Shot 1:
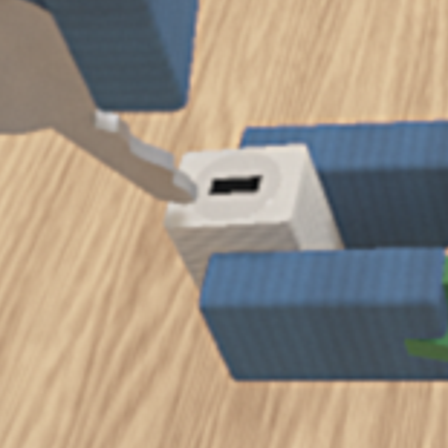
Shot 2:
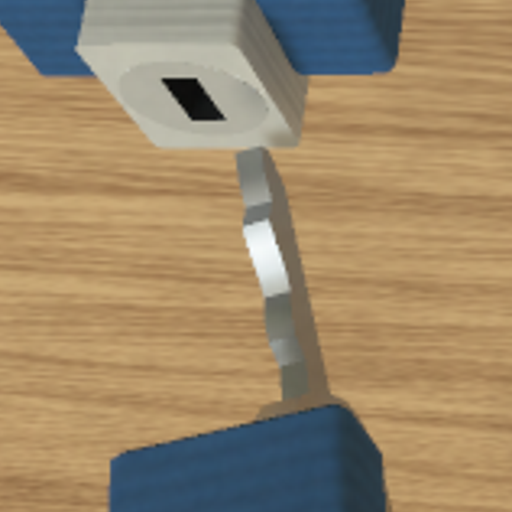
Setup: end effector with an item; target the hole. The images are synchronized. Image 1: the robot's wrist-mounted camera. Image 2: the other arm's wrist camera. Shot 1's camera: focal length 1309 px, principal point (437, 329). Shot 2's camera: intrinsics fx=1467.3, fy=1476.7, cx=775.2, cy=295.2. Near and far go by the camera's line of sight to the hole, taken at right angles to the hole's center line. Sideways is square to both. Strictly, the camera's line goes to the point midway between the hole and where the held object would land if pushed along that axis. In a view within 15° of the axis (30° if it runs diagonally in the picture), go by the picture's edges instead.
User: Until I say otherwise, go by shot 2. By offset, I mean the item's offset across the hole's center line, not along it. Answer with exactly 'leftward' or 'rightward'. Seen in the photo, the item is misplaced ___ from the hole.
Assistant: rightward
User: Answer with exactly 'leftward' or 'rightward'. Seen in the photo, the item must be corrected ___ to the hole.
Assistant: leftward
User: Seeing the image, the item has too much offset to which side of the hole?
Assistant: The right
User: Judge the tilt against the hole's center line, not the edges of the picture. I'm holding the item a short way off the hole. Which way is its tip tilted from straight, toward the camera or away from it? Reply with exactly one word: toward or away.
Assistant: toward
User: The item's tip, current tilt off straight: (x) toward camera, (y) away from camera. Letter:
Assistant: x
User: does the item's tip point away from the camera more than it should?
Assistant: no
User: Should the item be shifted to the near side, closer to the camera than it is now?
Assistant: Yes
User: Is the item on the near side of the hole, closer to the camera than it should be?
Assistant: No
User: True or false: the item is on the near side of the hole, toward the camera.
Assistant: False
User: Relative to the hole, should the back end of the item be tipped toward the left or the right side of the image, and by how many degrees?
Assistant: Toward the left side, 20 degrees
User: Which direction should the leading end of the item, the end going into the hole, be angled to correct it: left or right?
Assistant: right
